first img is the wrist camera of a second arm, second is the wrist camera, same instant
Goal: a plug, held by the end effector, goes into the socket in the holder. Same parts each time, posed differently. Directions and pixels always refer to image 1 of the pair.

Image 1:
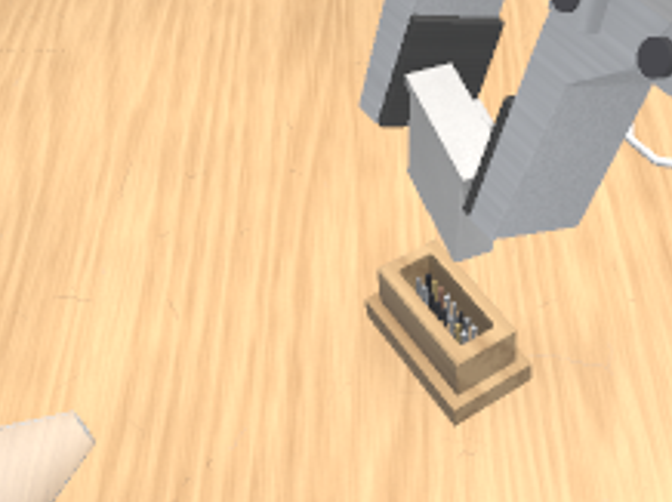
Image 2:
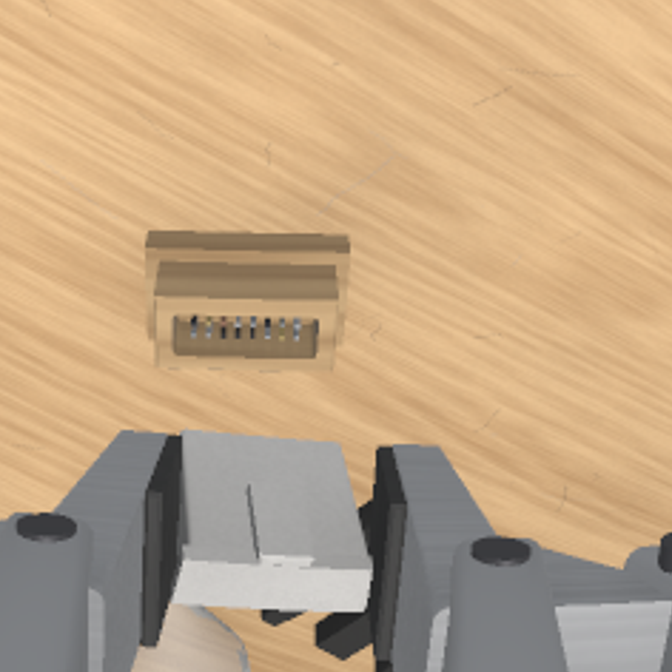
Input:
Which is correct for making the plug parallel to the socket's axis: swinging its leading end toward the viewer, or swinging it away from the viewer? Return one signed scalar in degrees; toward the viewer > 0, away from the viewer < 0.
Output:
6
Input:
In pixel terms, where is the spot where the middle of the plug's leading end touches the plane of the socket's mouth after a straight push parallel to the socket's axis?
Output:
(451,304)

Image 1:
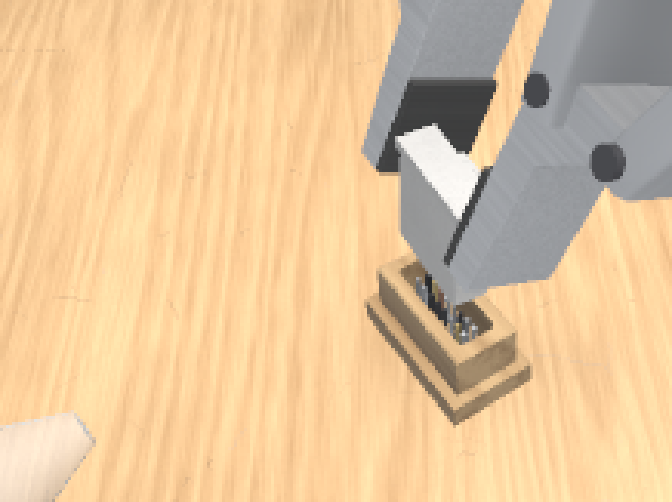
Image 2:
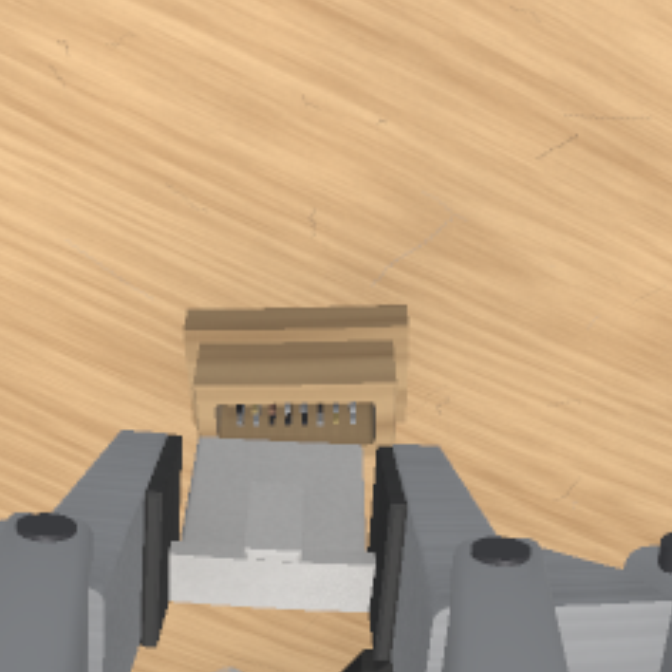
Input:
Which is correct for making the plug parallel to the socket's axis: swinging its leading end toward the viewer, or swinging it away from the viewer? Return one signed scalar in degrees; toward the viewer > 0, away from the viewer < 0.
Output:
-2
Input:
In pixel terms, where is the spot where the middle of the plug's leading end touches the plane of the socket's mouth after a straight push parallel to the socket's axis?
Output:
(443,289)

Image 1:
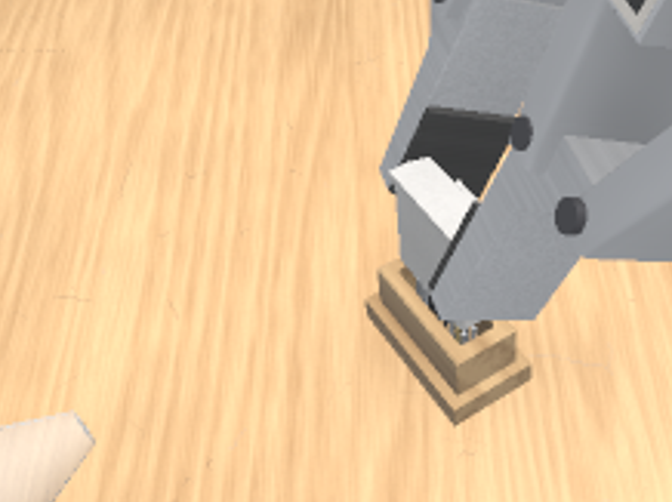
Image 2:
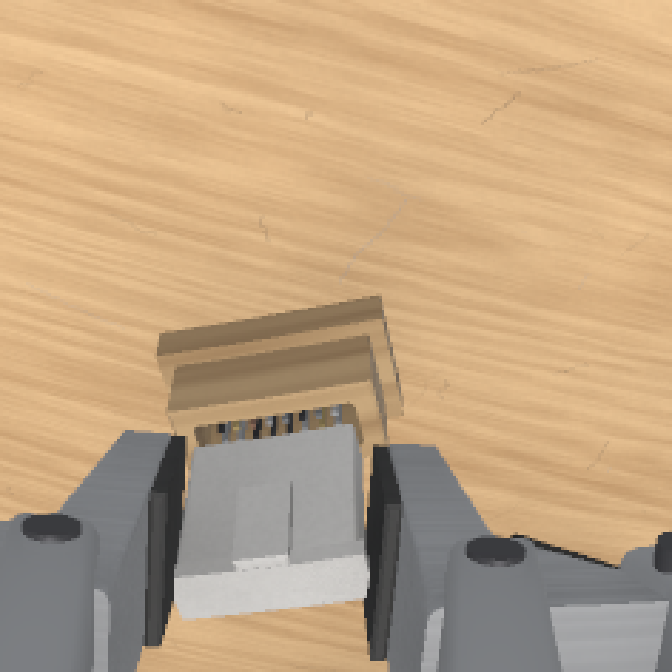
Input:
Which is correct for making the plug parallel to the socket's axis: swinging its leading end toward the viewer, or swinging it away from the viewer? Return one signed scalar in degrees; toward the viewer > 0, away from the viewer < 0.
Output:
0
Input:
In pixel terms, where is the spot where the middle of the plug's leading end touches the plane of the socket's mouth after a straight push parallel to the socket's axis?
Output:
(446,297)

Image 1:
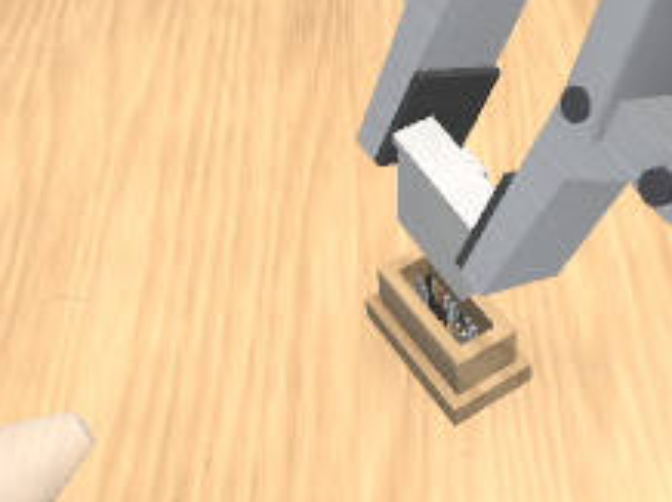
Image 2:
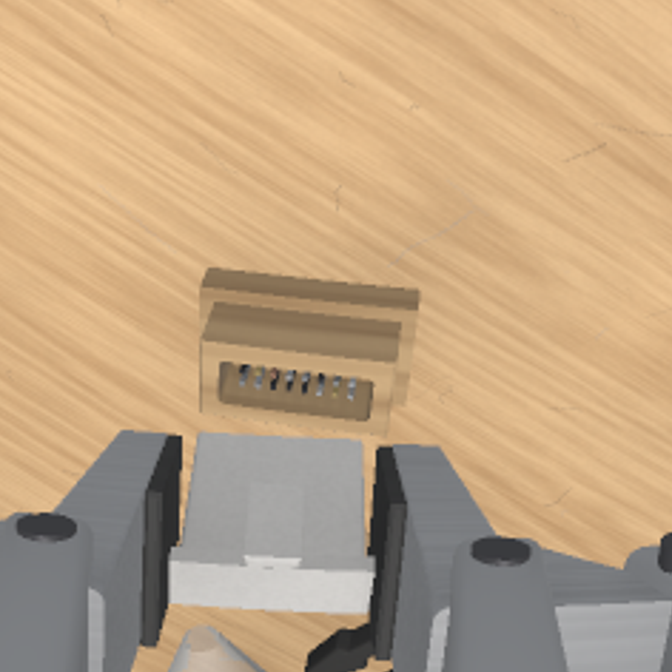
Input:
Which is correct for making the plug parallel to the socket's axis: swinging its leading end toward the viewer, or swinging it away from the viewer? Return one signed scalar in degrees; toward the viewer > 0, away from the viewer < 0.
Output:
6
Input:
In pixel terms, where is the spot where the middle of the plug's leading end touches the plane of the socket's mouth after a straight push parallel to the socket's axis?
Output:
(446,297)
